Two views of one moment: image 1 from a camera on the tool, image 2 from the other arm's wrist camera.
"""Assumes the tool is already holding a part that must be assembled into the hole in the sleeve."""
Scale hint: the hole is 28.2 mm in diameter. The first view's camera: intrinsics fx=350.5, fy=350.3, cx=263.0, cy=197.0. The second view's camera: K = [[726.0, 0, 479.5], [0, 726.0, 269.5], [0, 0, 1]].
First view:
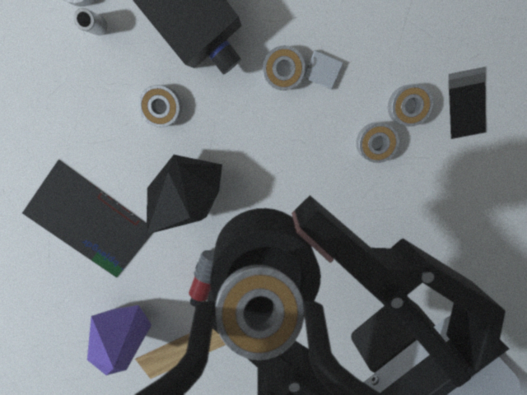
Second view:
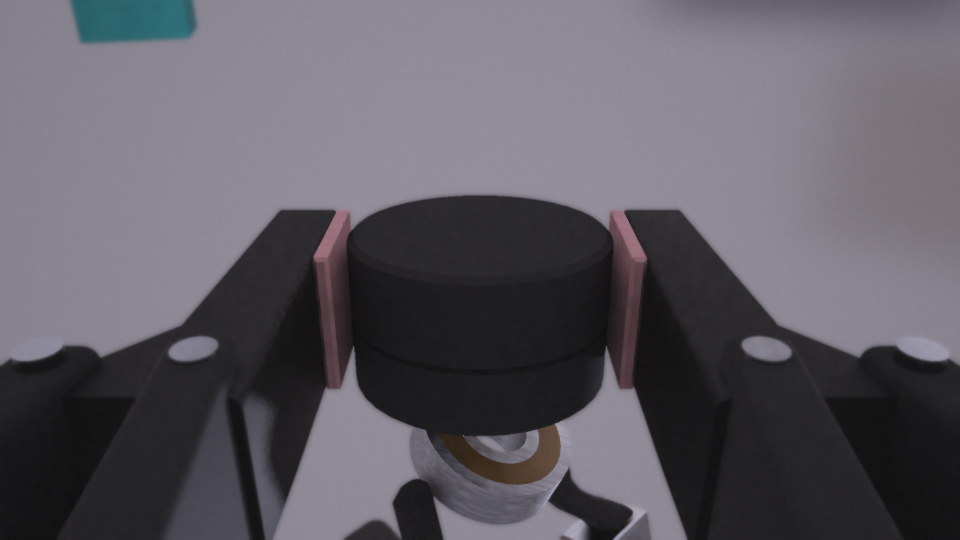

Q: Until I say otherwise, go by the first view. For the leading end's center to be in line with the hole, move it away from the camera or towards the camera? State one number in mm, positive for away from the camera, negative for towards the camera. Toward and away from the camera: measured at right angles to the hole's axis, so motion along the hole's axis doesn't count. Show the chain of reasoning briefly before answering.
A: The first view: leading end at [257, 307], hole at [266, 281]
The second view: leading end at [498, 427], hole at [480, 365]
Let g be the gap along the axis, d the offset away from the first view's camera, and s the offset to the right in the first view
s ≈ -3.8 mm
In the first view it looks 7.8 mm out along the axis: 0.54 g + 0.84 d + 0.02 s = 7.8
In the second view it looks 10.8 mm out along the axis: 0.87 g + 0.36 d + 0.32 s = 10.8
Solving: g = 13.5 mm, d = 0.7 mm
=> -0.7
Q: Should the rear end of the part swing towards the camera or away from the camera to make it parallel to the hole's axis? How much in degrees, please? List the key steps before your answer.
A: If it were straight, the part would be seen about 36° from end-on
It's seen about 13° from end-on
Its rear end leans 36 - 13 = 23° towards the camera, so its leading end points away from the camera
=> Away, 23 deg
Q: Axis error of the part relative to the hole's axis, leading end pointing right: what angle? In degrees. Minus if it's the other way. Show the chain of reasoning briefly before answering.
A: Leading end at [257, 307]
10 mm back along its center line: [260, 314]
If it were straight, that would be at [259, 327]
The difference has a component of 2.9 px right
At about 3.28 px/mm, that's 2.9 / 3.28 = 0.9 mm
Its rear end leans asin(0.9 / 10) = 5° that way, so its leading end points left
=> -5
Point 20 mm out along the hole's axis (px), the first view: [270, 316]
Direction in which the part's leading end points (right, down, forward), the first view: [-0.11, 0.09, 0.99]
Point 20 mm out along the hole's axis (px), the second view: [480, 464]
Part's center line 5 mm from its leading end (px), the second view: [489, 444]
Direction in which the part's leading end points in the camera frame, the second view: [0.33, -0.76, -0.56]
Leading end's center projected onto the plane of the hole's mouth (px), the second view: [499, 359]
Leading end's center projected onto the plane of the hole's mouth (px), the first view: [256, 284]
